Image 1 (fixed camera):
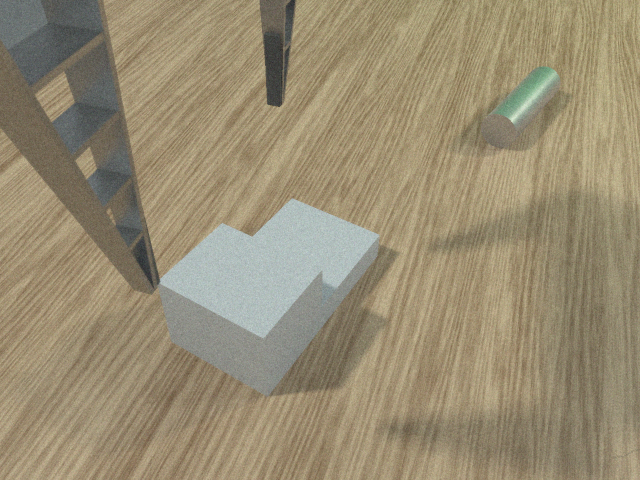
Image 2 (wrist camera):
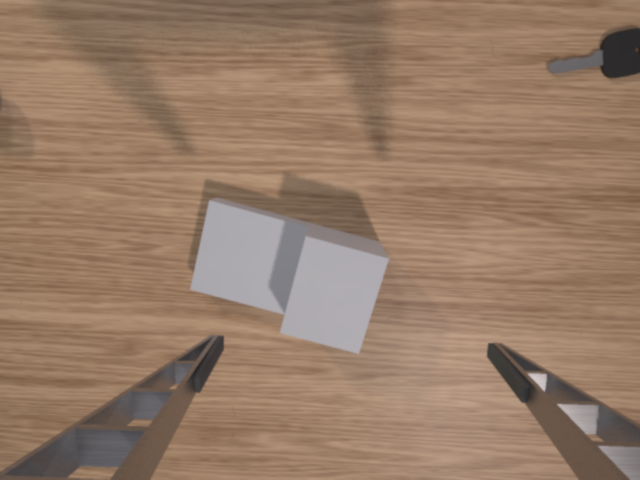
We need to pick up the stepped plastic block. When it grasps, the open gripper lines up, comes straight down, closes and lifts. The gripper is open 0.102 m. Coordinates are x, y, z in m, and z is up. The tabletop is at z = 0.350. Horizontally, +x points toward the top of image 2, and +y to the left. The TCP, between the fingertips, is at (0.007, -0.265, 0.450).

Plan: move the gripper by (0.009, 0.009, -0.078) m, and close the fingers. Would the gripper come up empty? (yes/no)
no

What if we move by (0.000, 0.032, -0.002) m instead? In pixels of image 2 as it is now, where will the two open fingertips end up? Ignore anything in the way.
(145, 338) and (401, 345)

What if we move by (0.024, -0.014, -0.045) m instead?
(274, 256) and (487, 261)

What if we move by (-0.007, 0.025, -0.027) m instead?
(187, 329) and (409, 334)

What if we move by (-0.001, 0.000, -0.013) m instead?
(232, 331) and (475, 338)

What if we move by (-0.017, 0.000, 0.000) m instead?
(226, 380) and (483, 388)

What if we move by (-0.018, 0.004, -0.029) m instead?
(234, 350) and (453, 356)

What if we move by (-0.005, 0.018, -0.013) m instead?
(189, 338) and (430, 344)
